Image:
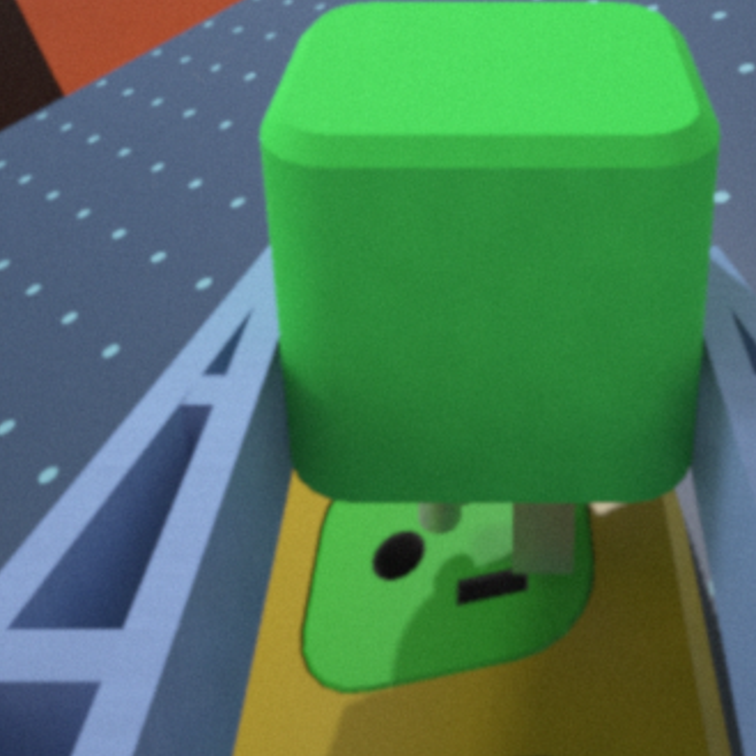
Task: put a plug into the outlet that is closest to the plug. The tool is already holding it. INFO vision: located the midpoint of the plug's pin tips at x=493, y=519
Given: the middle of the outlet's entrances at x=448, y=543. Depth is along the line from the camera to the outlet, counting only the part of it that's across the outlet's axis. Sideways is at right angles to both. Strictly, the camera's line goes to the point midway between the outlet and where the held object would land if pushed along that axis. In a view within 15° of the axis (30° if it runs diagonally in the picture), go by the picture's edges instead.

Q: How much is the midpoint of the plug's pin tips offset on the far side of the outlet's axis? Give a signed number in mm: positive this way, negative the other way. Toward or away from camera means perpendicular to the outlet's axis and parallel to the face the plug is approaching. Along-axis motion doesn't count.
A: -2.3
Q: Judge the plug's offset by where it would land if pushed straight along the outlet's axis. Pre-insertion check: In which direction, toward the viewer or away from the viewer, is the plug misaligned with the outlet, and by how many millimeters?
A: Toward the viewer, 2.3 mm
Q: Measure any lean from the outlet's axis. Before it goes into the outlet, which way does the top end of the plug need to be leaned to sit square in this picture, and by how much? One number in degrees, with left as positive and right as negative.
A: 16°
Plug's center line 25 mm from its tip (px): x=492, y=334
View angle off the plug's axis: 42°
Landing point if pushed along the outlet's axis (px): x=499, y=534
